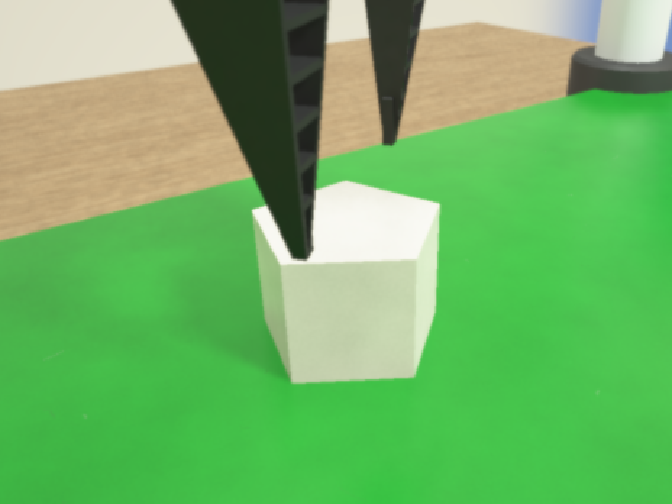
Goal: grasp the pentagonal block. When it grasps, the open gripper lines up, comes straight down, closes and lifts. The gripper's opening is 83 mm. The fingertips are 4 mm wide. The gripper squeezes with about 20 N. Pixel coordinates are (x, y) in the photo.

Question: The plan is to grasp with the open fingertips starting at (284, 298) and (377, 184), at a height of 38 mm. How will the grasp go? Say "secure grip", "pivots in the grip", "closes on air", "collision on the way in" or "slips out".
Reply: secure grip
